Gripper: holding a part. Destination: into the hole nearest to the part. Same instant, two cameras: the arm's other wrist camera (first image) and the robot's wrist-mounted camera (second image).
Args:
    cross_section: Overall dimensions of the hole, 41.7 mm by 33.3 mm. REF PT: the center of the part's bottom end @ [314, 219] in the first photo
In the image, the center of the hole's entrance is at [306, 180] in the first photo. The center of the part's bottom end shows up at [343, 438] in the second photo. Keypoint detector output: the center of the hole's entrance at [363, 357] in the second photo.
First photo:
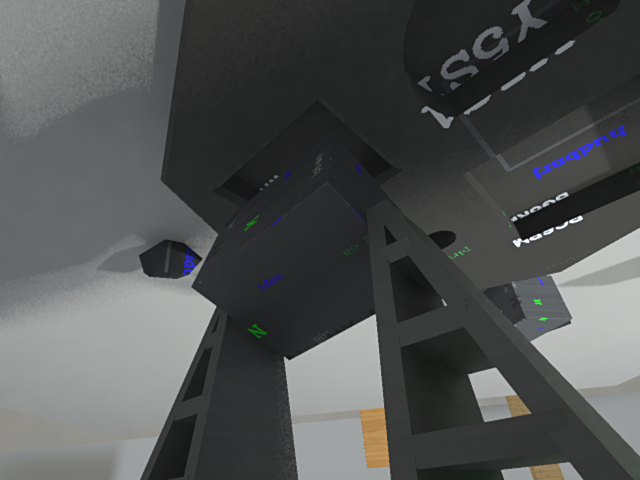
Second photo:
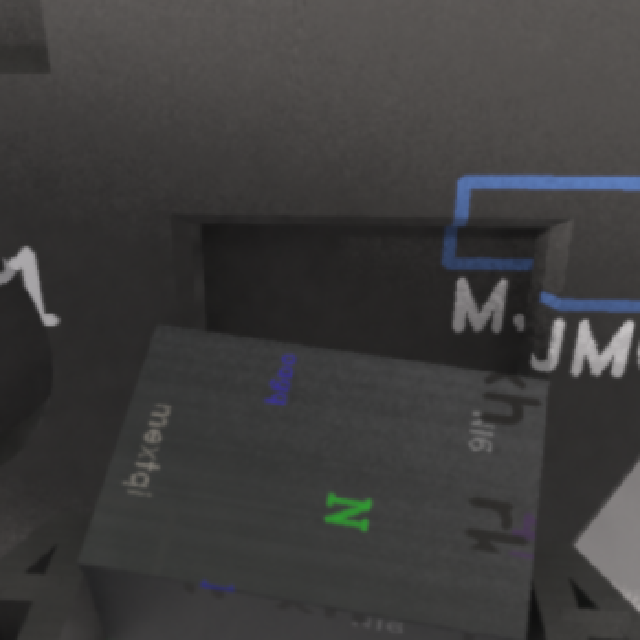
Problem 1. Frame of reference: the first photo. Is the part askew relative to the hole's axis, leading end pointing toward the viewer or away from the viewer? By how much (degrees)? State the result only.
21 deg away
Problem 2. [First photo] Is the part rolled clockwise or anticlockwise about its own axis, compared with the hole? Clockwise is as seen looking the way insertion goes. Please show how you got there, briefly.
Across its leading end, its midline runs from [274, 179] to [349, 255]
Matched to the hole, that would run from [272, 181] to [351, 254]
So it's rolled about 2° clockwise
=> clockwise
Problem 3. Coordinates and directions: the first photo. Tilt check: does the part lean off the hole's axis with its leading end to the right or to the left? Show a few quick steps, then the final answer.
Leading end at [314, 219]
20 mm back along its center line: [308, 264]
If it were straight, that would be at [319, 283]
The difference has a component of 9.9 px to the left
At about 4.2 px/mm, that's 9.9 / 4.2 = 2.4 mm
Its tail end leans asin(2.4 / 20) = 7° that way, so its leading end points to the right
=> right
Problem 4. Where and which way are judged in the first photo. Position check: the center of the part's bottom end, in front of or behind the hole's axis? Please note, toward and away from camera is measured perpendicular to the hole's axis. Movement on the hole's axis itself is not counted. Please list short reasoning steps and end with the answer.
The first photo: leading end at [314, 219], hole at [306, 180]
The second photo: leading end at [343, 438], hole at [363, 357]
Let g be the gap along the axis, d the offset away from the first photo's camera, and s the offset to the right in the first photo
s ≈ 1.5 mm
In the first photo it looks 10.7 mm out along the axis: 0.71 g + 0.7 d - 0.01 s = 10.7
In the second photo it looks 8.9 mm out along the axis: 0.52 g - 0.62 d - 0.59 s = 8.9
Solving: g = 16.8 mm, d = -1.7 mm
=> in front
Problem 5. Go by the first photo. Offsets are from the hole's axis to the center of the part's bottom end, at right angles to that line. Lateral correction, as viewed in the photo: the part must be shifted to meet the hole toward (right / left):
Left
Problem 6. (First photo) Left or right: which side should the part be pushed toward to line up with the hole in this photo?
left
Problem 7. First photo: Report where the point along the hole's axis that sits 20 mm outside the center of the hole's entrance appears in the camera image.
[310, 233]
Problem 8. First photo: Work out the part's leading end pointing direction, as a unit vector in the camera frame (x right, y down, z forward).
[0.06, -0.56, 0.82]
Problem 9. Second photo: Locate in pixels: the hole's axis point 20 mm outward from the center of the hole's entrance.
[363, 454]
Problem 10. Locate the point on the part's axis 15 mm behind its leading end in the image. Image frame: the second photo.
[319, 555]
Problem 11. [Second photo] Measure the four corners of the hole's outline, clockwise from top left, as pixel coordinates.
[188, 230], [553, 235], [518, 469], [203, 461]
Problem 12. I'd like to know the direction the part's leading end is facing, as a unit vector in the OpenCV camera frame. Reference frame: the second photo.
[0.20, -0.83, 0.52]
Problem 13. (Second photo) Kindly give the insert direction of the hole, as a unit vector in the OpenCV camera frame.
[0.07, -0.61, 0.79]
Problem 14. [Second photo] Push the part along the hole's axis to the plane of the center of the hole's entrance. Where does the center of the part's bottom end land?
[345, 359]
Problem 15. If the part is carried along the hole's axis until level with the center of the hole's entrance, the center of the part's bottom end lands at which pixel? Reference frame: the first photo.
[310, 176]
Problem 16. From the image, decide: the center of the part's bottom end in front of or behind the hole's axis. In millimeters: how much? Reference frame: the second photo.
0.2 mm behind
